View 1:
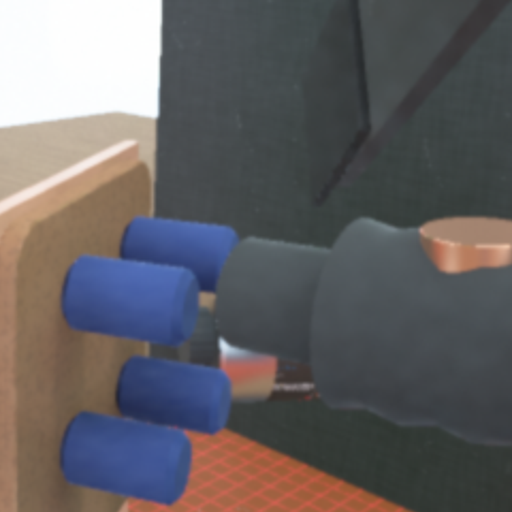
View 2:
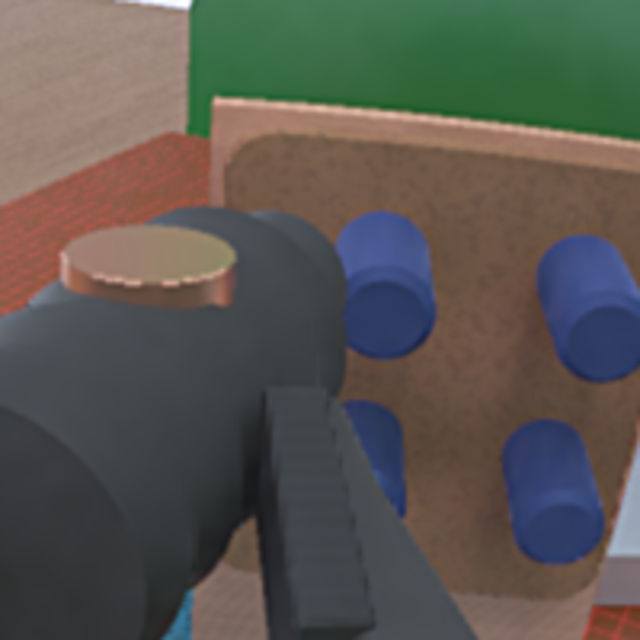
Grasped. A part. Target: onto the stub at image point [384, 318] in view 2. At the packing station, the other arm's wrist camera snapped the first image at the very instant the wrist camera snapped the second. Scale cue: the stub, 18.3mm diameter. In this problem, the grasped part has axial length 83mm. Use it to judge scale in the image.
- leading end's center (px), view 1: (242, 292)
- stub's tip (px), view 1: (191, 309)
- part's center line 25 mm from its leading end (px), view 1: (357, 314)
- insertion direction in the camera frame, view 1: [-0.93, -0.11, 0.36]
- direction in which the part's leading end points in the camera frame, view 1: [-0.78, -0.12, 0.61]
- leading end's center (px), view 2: (276, 281)
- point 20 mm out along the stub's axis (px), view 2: (386, 373)
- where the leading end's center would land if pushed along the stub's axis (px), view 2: (282, 242)
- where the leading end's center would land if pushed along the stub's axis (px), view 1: (168, 282)
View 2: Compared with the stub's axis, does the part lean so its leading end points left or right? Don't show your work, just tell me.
right
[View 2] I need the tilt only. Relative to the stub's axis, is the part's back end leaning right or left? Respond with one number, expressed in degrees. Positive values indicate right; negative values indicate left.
-16
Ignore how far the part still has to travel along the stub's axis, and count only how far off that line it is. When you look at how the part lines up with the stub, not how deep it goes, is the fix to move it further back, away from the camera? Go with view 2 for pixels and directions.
Yes
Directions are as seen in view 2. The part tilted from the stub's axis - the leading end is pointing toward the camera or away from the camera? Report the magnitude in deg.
4 deg away
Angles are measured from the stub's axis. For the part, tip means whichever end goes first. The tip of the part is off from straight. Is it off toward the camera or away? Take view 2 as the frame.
away
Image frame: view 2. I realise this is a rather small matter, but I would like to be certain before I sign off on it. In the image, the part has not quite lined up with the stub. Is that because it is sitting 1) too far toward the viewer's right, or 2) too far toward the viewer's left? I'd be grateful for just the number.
2
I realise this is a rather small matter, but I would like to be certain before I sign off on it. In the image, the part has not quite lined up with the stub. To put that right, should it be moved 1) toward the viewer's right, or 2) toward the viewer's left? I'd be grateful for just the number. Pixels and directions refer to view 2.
1
